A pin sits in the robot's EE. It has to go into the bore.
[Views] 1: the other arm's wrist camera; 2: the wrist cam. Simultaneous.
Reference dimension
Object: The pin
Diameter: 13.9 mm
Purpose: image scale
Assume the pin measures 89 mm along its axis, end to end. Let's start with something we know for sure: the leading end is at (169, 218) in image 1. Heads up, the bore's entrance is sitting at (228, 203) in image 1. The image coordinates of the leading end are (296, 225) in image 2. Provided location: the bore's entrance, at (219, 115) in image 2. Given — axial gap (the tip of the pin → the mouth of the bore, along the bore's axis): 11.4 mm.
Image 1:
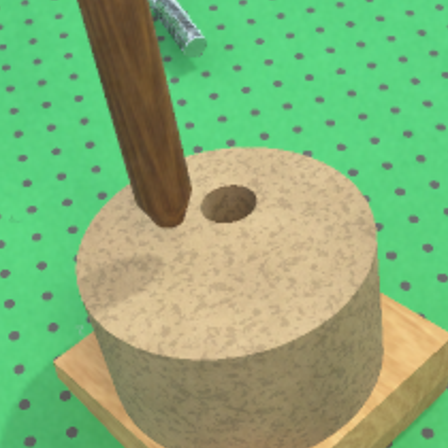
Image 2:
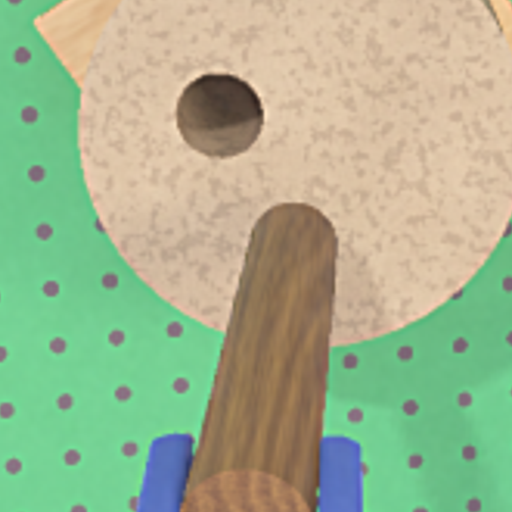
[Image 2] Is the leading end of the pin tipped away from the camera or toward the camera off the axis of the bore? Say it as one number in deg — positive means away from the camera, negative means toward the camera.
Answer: 0.0

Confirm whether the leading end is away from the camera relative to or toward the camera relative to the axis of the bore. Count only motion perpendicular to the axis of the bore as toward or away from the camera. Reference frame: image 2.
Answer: Away

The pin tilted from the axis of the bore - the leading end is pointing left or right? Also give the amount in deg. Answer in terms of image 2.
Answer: 0.0°

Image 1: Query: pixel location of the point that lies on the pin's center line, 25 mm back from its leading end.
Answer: (148, 137)

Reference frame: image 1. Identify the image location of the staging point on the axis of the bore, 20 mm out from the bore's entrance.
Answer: (216, 144)

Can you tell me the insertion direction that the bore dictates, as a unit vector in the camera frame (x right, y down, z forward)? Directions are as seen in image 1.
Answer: [0.20, 0.71, 0.67]

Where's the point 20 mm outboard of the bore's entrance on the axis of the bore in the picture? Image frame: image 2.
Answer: (205, 151)

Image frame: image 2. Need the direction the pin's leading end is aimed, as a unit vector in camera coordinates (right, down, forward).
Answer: [0.04, -0.24, 0.97]

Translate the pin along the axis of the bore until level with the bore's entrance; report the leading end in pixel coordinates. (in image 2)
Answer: (300, 202)

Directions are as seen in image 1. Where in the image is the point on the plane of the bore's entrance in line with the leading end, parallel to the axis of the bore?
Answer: (178, 250)

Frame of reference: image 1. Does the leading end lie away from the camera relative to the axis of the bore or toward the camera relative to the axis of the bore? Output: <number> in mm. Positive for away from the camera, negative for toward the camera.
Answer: -13

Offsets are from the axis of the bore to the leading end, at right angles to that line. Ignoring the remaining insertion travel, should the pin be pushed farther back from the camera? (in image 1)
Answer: Yes.
